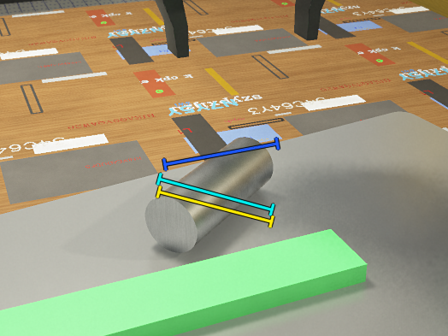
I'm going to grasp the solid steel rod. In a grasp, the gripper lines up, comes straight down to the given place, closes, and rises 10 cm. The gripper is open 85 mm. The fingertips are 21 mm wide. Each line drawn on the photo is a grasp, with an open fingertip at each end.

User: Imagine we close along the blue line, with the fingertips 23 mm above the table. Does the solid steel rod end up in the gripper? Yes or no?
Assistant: No
